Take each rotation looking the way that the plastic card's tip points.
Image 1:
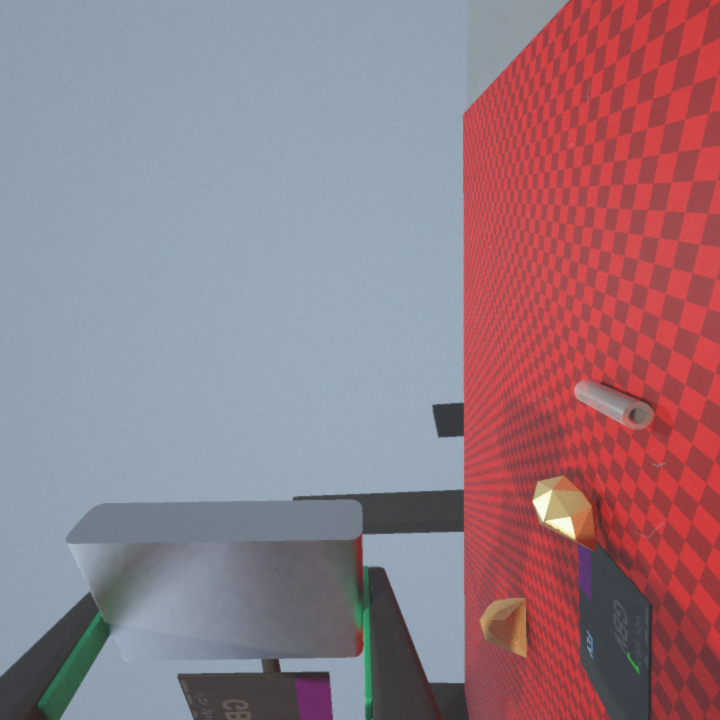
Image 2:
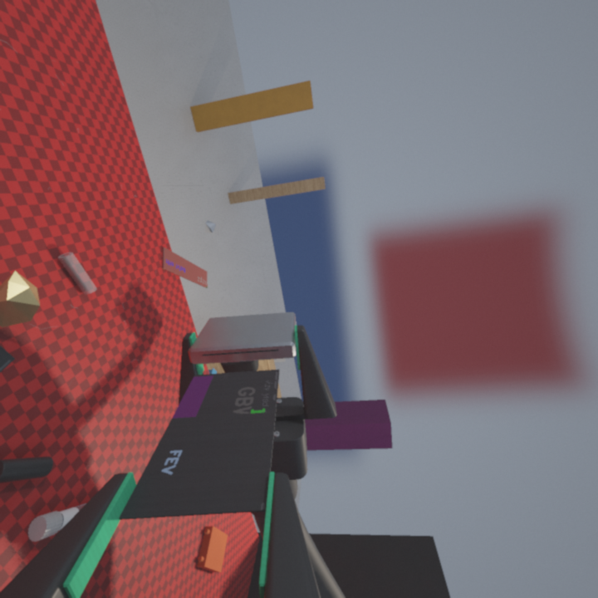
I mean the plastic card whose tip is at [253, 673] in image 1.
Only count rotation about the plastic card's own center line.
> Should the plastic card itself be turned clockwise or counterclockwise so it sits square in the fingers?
clockwise
